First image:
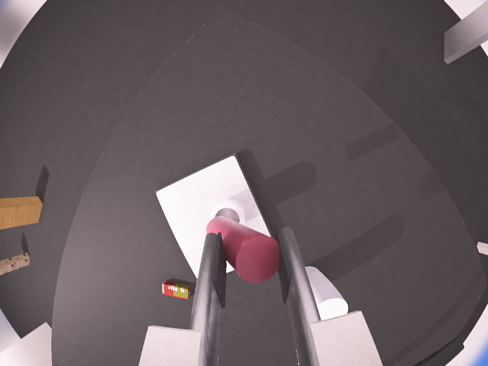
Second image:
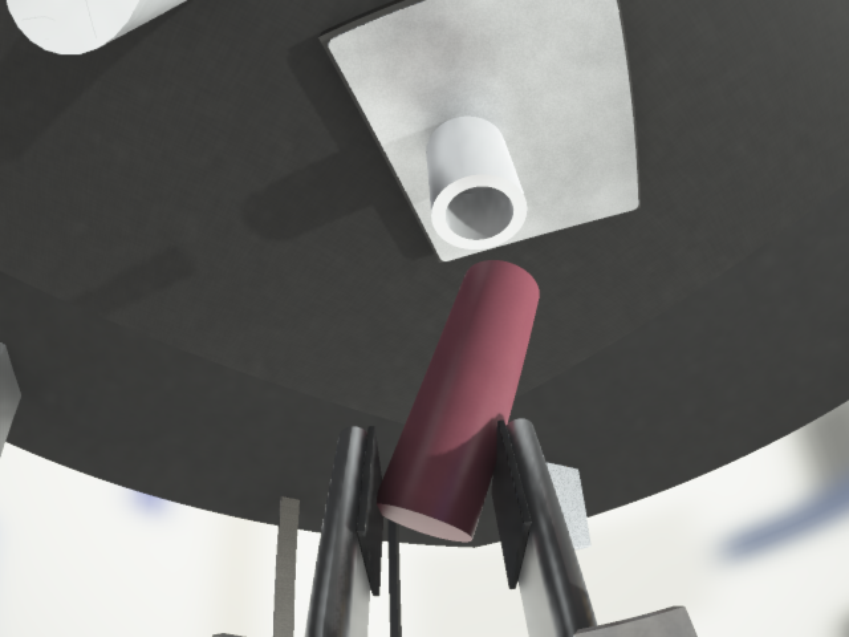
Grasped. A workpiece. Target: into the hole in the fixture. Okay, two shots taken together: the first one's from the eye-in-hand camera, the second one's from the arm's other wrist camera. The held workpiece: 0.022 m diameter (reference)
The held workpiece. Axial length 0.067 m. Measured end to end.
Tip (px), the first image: [220, 230]
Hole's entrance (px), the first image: [226, 220]
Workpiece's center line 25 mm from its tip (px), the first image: [230, 238]
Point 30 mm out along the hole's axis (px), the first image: [223, 227]
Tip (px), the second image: [501, 289]
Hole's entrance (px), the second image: [479, 214]
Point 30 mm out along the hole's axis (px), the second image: [492, 279]
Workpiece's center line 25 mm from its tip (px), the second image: [478, 360]
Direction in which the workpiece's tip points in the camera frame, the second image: [0.33, -0.75, 0.57]
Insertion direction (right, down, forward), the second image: [-0.04, -0.79, 0.61]
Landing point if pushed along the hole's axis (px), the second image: [484, 211]
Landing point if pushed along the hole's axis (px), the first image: [225, 221]
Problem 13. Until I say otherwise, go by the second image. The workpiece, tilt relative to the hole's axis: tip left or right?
Right
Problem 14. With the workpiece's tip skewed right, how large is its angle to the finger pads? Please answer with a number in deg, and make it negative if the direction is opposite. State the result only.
21
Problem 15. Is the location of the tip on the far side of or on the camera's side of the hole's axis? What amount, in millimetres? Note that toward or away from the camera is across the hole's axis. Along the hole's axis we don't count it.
0.8 mm to the camera's side
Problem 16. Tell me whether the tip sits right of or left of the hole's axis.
Right
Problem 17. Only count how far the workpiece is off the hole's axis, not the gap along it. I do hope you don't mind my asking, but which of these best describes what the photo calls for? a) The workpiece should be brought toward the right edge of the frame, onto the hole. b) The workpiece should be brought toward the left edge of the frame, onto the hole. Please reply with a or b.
b
